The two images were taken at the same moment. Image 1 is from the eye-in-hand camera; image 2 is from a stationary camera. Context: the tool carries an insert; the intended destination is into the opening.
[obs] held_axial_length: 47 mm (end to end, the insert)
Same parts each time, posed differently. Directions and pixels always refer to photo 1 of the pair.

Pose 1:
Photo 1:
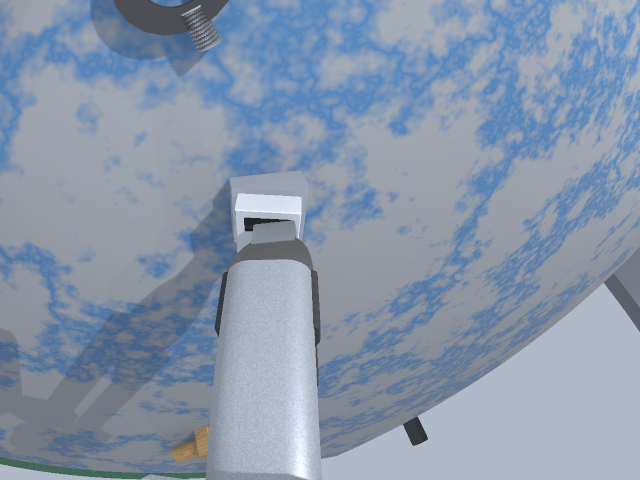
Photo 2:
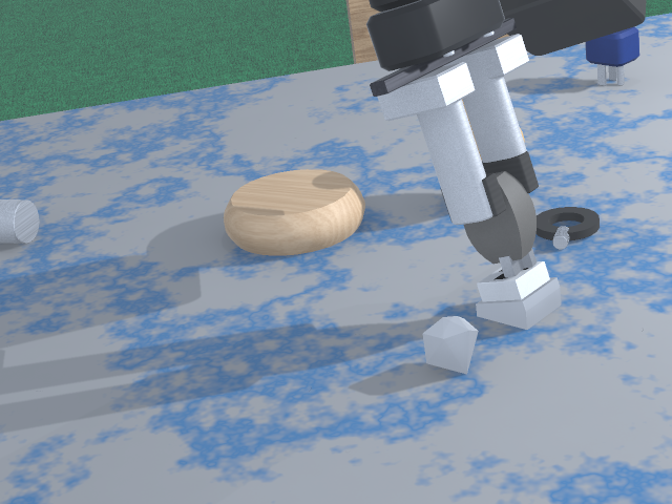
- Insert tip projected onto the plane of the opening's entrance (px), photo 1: [277, 236]

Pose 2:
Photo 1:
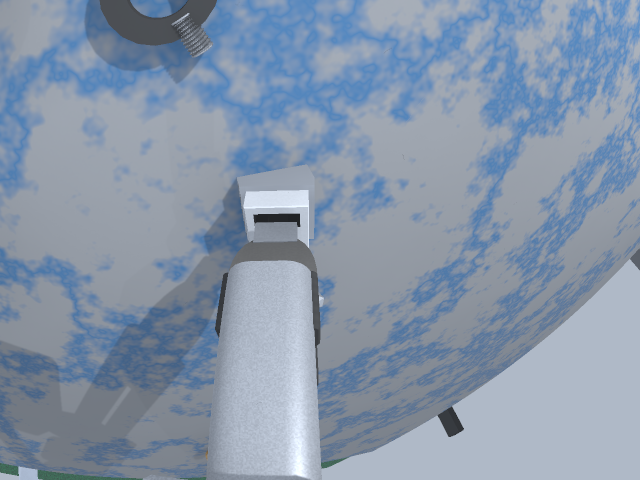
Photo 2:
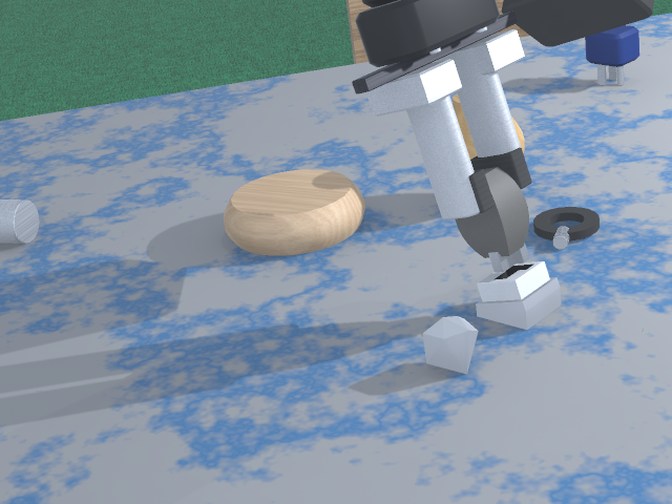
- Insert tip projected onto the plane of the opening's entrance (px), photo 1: [277, 230]

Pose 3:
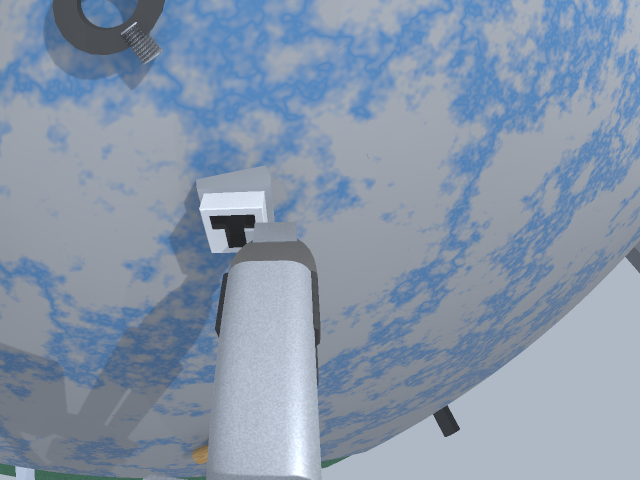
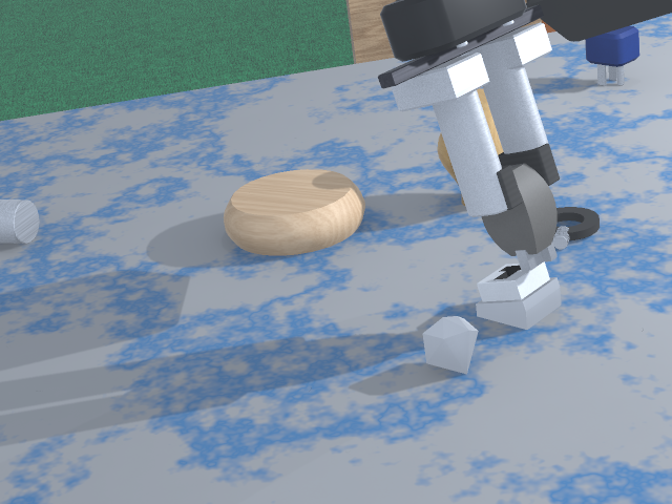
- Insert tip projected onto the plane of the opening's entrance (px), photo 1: [277, 231]

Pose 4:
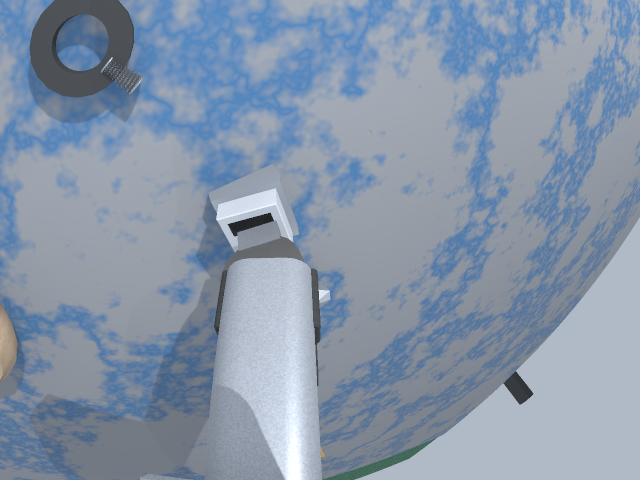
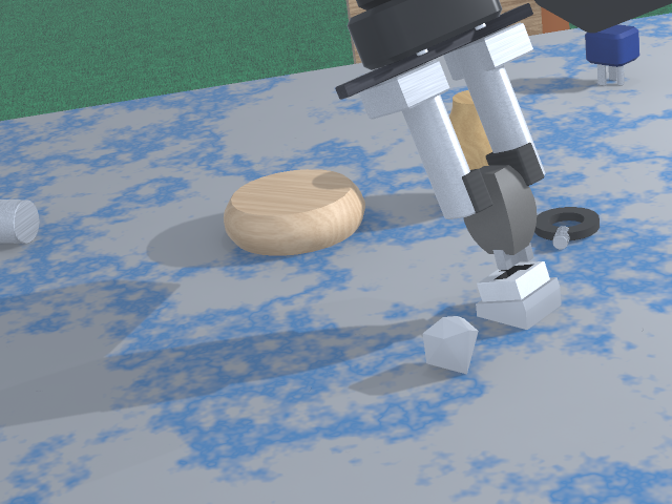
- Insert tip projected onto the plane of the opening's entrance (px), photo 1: [262, 232]

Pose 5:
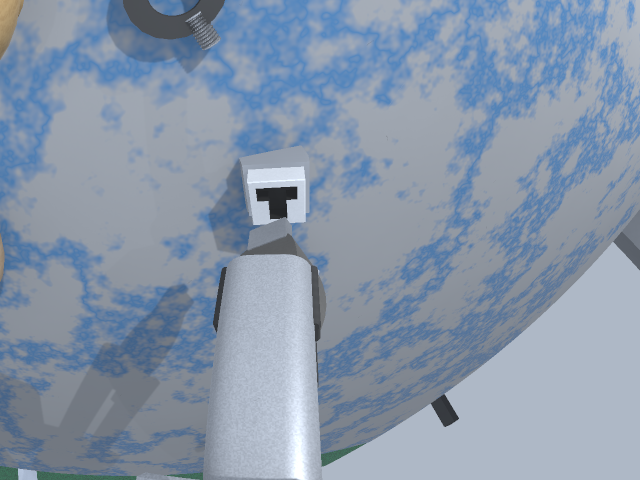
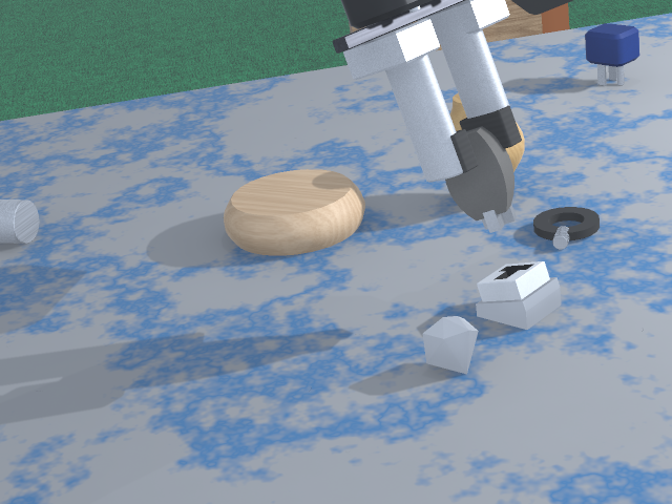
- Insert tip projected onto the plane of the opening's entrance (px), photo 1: [276, 199]

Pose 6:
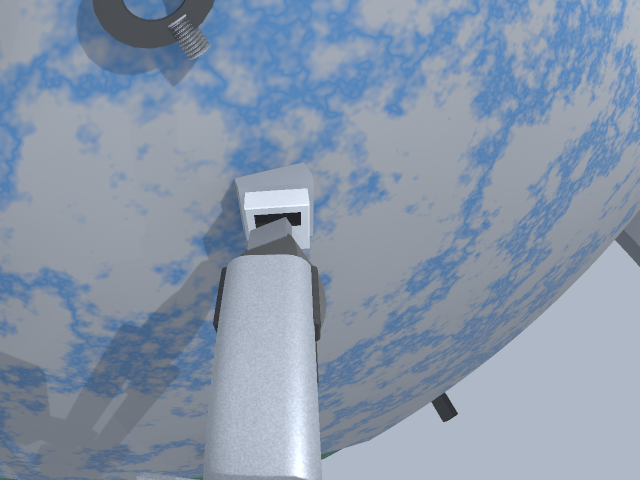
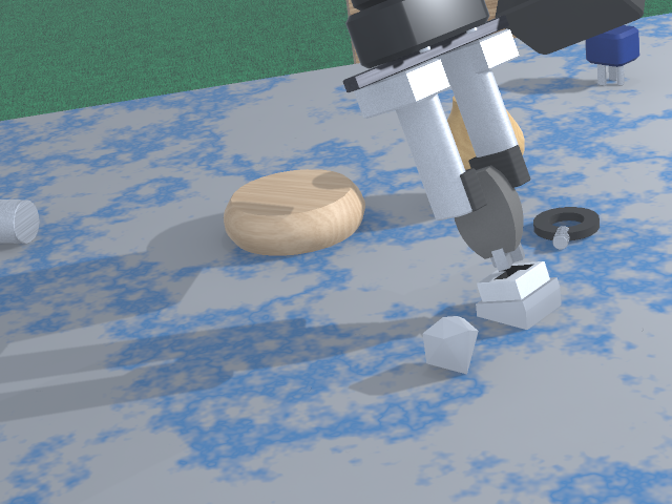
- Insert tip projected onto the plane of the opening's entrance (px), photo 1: [277, 230]
